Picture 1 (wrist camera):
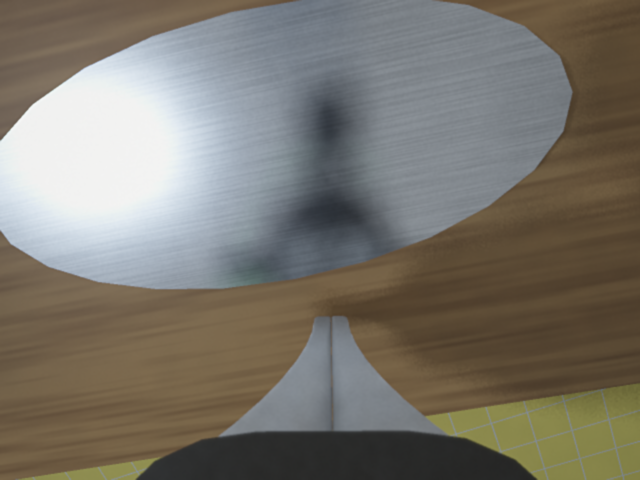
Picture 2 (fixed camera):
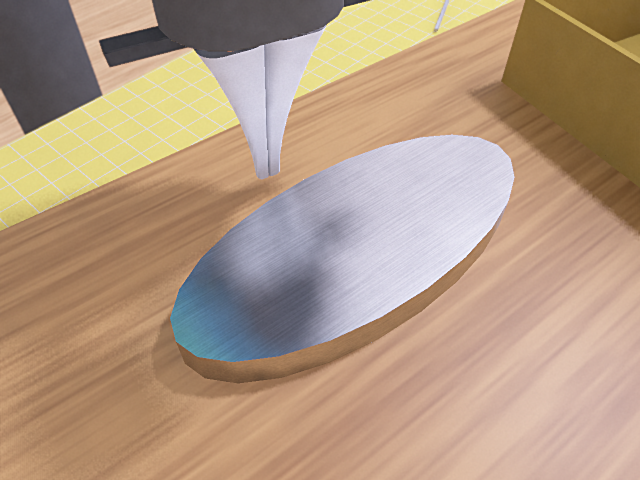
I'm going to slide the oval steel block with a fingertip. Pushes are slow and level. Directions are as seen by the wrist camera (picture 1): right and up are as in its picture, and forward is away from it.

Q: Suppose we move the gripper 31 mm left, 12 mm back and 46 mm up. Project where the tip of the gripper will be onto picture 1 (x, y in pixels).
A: [239, 189]

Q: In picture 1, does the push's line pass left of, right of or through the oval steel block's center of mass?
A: Left of it

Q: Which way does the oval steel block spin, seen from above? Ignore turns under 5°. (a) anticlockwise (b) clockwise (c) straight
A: b
